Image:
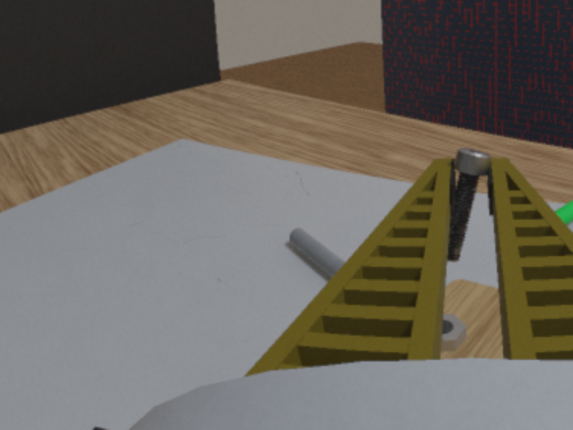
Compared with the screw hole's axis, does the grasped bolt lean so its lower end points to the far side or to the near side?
near side
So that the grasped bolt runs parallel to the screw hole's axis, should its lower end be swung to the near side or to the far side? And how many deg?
13.1° to the far side
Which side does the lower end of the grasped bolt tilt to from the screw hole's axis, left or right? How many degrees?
14.7° left
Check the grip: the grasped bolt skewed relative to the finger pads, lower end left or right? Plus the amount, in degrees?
13.9° left
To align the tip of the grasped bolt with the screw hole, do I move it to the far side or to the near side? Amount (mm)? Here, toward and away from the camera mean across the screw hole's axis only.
0.8 mm to the far side
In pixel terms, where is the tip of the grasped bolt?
(448, 258)
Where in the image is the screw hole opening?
(441, 326)
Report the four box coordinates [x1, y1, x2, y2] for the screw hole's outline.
[429, 319, 453, 334]
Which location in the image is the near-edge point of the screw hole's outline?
(441, 334)
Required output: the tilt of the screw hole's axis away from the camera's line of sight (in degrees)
50.9
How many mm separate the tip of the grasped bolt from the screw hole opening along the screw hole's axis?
24.9 mm
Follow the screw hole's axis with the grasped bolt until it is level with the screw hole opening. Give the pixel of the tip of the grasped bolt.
(450, 328)
